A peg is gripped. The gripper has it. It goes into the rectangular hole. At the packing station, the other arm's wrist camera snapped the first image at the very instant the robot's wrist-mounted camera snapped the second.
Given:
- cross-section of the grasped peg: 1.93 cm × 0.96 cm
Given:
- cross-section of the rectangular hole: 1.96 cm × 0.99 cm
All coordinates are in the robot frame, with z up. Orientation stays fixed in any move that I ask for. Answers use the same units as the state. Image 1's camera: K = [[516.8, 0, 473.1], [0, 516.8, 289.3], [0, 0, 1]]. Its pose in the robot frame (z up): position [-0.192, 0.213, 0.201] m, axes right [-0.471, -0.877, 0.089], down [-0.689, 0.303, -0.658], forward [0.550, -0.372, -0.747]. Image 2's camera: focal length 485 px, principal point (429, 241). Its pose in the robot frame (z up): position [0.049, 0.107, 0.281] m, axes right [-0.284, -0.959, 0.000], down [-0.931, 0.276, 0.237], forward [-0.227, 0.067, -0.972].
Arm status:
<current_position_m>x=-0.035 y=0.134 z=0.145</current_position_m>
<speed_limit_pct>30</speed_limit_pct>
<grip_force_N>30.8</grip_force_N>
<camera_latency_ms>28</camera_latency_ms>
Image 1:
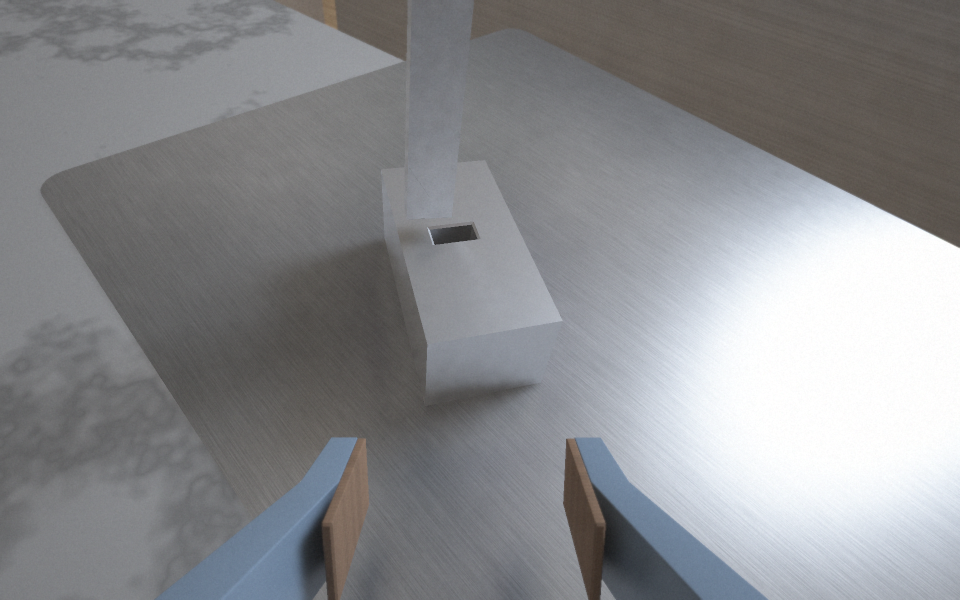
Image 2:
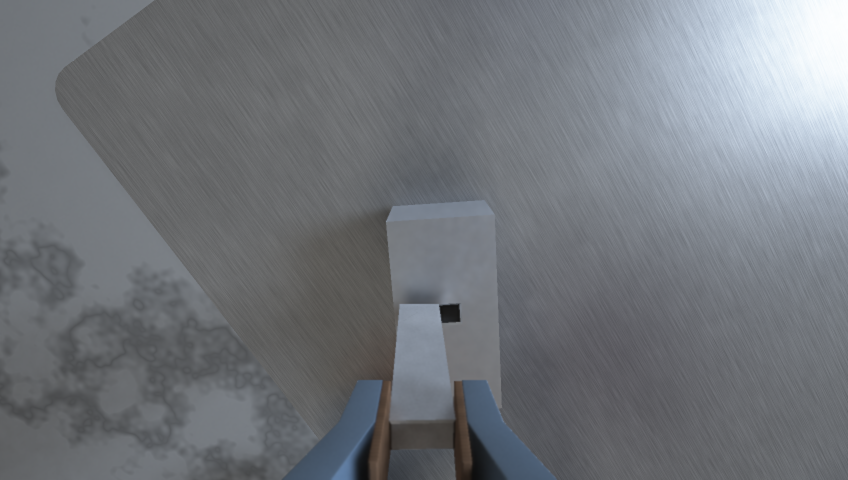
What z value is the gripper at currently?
0.145 m
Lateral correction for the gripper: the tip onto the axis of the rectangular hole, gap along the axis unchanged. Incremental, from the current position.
x=-0.008 y=-0.009 z=0.000
